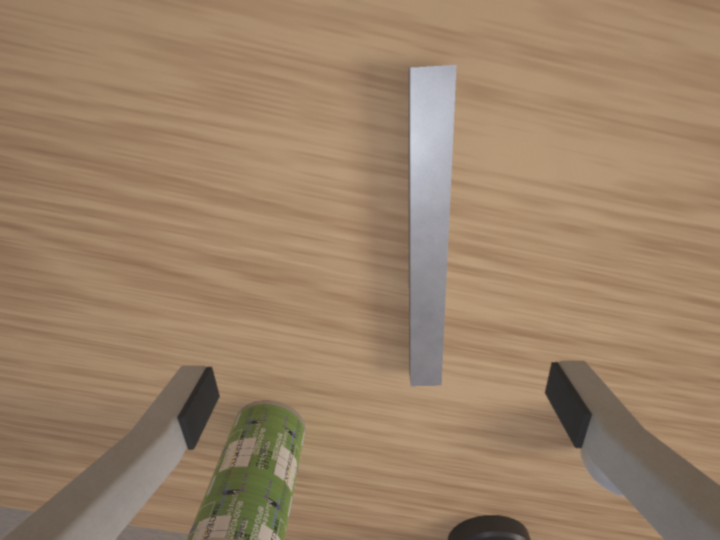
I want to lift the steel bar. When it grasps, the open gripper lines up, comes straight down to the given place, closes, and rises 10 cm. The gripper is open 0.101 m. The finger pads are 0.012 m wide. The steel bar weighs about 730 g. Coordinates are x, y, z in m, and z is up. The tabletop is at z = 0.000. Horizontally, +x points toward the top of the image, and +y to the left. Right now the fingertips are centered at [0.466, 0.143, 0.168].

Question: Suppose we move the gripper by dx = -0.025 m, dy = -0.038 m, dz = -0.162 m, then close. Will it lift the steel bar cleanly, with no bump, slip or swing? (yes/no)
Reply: yes

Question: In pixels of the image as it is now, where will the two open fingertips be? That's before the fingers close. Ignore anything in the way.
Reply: [356, 251] and [499, 247]

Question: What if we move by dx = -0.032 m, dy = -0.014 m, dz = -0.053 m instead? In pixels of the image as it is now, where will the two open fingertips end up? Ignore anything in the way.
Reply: [298, 354] and [516, 351]

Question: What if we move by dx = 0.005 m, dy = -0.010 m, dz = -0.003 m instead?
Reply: [249, 360] and [580, 355]

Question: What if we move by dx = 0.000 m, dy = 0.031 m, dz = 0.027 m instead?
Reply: [54, 453] and [460, 451]

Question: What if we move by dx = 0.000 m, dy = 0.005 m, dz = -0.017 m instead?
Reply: [220, 347] and [512, 342]

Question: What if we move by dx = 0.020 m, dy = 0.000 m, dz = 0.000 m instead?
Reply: [205, 326] and [563, 320]

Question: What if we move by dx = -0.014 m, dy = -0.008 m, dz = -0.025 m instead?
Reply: [267, 362] and [533, 359]

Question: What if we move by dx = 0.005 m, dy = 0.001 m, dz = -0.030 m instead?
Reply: [240, 314] and [512, 309]

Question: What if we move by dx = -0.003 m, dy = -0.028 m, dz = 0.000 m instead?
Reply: [305, 389] and [637, 385]
